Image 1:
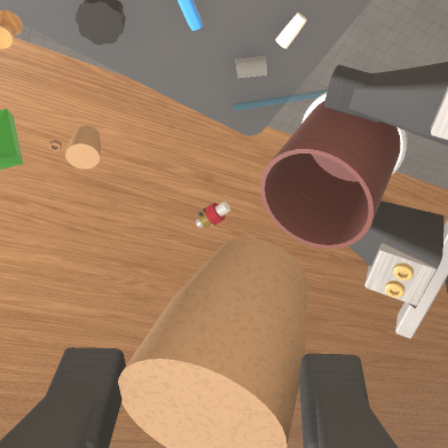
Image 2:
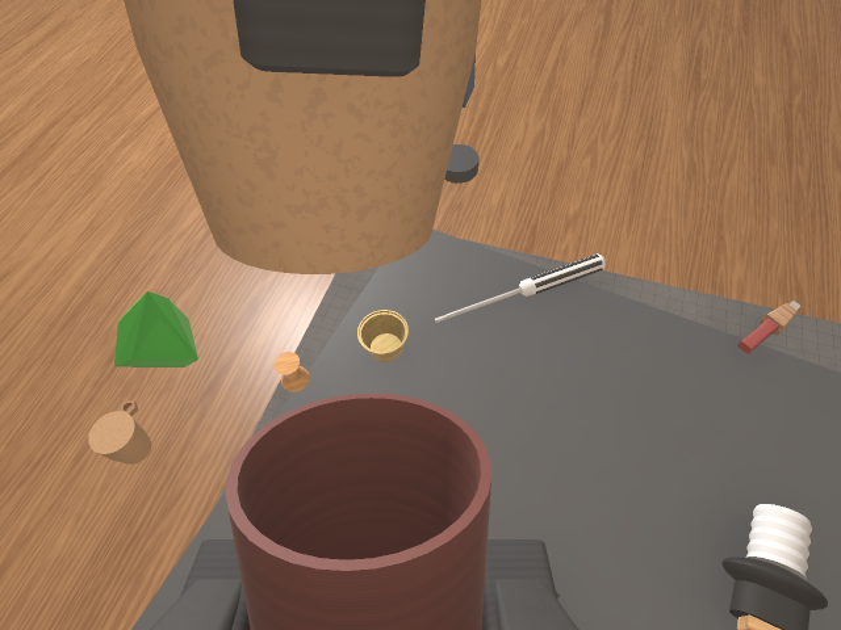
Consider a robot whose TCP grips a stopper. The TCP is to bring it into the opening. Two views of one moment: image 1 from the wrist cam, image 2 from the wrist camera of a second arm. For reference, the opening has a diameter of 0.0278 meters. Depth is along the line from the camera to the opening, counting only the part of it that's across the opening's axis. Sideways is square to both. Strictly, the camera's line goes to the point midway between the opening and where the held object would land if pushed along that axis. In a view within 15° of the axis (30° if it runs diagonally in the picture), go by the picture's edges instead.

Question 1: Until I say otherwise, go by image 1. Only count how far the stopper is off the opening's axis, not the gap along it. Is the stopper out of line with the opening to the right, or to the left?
left
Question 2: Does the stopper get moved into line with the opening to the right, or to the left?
right
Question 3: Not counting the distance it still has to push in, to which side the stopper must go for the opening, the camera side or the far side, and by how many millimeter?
To the camera side, 3.0 mm.
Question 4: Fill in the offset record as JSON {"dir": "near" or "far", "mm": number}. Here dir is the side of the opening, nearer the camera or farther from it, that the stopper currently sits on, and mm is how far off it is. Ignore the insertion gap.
{"dir": "far", "mm": 3.0}
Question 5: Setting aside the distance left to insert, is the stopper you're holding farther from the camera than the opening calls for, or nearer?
Farther
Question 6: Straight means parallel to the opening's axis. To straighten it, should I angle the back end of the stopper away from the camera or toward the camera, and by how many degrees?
Away from the camera, 3 degrees
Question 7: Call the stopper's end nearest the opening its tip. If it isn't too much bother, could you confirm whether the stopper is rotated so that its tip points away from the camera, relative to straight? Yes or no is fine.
Yes
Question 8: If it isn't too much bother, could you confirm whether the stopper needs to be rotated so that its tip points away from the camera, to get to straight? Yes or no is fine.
No
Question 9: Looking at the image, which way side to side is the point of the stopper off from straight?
Left
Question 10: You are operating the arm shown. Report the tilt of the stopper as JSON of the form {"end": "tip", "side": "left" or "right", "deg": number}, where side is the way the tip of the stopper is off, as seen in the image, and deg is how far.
{"end": "tip", "side": "left", "deg": 7}
